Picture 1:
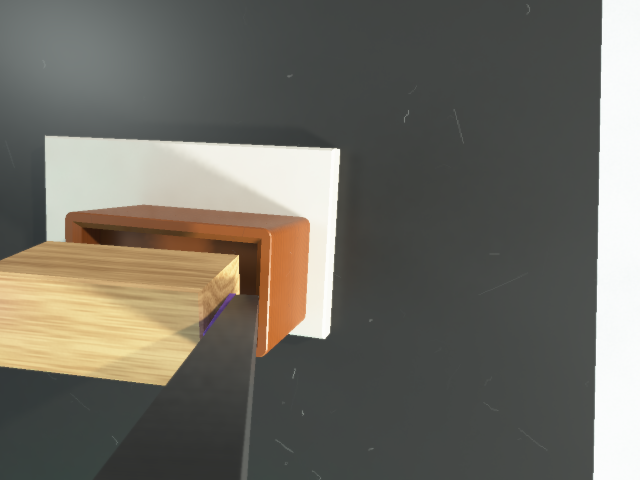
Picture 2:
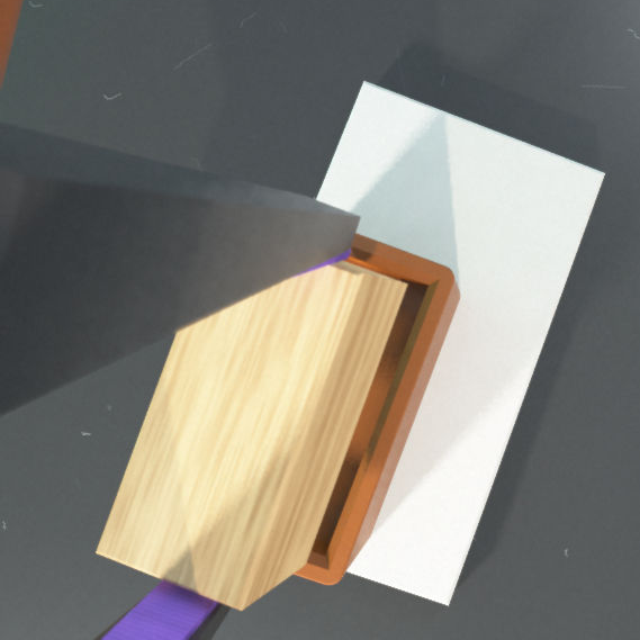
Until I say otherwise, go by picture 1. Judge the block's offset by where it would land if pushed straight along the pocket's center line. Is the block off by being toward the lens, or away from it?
Toward the lens, 0.8 mm.

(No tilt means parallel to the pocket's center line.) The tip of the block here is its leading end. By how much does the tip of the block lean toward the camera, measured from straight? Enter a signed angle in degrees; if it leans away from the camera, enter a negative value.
-2°

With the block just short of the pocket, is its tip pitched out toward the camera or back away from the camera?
Back away from the camera

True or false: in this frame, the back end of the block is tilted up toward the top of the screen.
False

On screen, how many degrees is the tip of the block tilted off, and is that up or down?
10°, up

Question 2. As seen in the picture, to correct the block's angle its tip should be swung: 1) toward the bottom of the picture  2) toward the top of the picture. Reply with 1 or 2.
1
